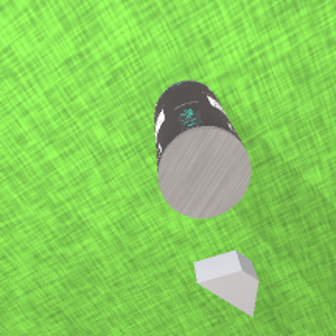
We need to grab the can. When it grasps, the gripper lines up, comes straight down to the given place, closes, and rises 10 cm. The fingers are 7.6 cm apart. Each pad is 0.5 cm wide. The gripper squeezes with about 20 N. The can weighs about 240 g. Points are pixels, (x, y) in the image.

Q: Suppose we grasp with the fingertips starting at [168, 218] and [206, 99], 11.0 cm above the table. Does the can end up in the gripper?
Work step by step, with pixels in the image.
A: Way in: clear.
The fingers overlap it by 2.4 cm from their tips.
Width at the pads: 5.1 cm
Once gripped, the pads press on it about 10° from head-on.
Weight: about 240 g
Center of mass: [194, 140], 0.8 cm horizontally from the middle of where it's gripped
The pads can hold that.
Answer: Yes.
